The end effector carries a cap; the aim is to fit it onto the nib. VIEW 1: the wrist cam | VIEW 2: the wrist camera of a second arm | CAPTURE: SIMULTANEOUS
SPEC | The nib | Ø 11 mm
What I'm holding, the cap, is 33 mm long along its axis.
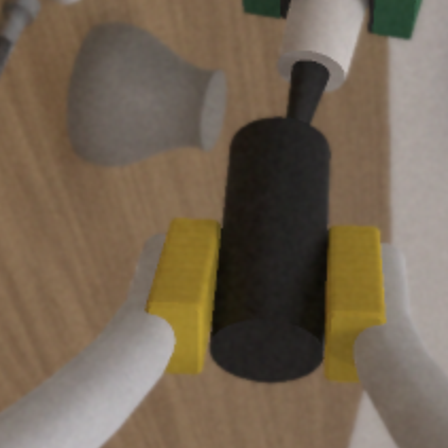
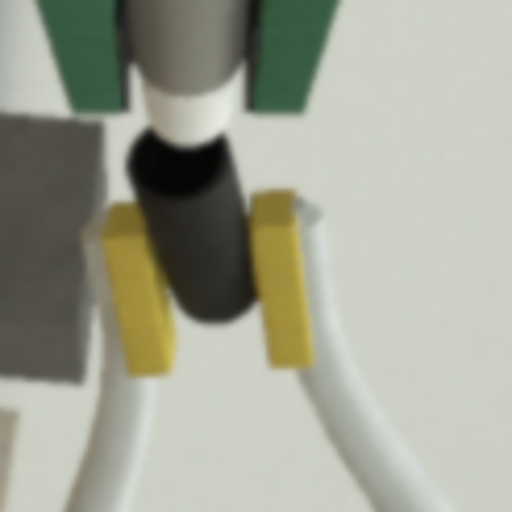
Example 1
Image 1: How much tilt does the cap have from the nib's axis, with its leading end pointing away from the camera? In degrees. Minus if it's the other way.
12.2

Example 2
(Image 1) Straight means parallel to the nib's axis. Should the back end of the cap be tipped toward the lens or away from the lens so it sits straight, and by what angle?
Away from the lens, 12.2°

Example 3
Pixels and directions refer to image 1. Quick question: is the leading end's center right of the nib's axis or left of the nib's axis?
left

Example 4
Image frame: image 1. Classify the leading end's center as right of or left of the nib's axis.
left

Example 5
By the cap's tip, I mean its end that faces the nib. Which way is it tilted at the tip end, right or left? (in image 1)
left

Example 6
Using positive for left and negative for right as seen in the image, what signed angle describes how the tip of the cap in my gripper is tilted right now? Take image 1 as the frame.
8.1°
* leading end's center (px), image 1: x=280, y=150
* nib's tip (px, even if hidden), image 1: x=296, y=128
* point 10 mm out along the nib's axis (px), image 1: x=280, y=190
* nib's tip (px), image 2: x=187, y=138
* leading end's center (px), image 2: x=177, y=157
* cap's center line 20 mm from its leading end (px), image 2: x=203, y=238
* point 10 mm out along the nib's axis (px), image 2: x=187, y=169
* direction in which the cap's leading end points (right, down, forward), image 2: [-0.17, -0.61, -0.77]
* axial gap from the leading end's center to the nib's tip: 4 mm
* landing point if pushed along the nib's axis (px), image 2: x=177, y=144
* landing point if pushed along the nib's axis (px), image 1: x=287, y=123

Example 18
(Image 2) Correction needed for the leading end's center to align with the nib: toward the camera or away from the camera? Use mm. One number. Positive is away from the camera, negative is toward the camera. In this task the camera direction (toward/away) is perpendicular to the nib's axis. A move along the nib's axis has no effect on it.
1

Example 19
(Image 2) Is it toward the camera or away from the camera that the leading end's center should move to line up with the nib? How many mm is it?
1 mm away
